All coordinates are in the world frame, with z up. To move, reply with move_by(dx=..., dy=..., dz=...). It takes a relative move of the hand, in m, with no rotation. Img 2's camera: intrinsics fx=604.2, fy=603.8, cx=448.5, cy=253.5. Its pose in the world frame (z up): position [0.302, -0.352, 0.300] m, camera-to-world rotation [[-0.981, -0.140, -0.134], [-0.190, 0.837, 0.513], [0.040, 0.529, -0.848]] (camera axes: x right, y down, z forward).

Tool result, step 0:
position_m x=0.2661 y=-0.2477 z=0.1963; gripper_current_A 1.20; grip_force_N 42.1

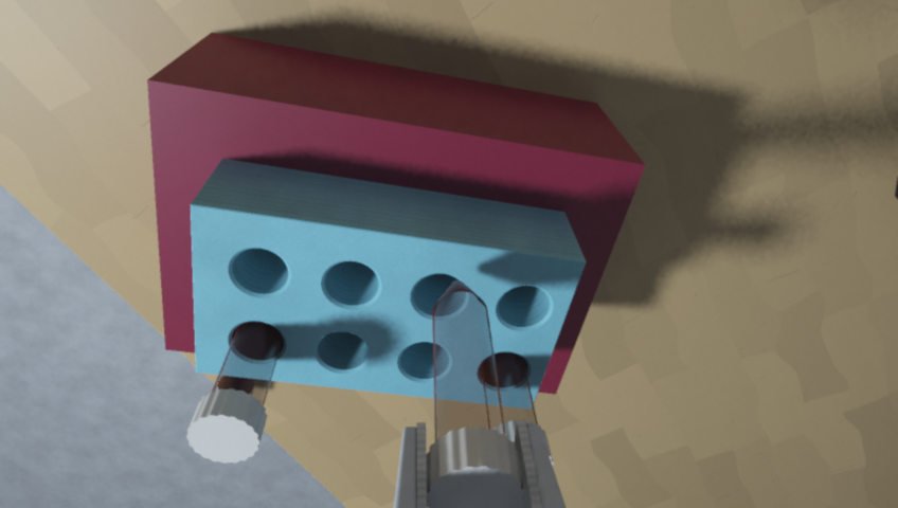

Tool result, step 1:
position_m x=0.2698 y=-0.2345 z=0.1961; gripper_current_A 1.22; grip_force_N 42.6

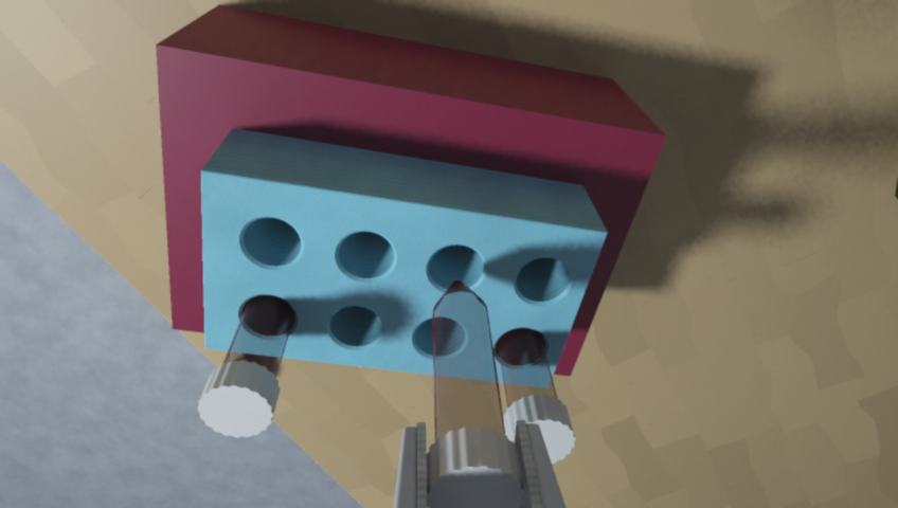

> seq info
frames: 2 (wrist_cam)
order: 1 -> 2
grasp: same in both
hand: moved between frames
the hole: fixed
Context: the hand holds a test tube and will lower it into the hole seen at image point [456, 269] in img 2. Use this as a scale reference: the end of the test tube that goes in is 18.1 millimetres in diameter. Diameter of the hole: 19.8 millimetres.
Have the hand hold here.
move_by(dx=0.0000, dy=0.0000, dz=0.0000)
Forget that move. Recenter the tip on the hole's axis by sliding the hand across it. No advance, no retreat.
move_by(dx=0.0000, dy=-0.0001, dz=0.0000)
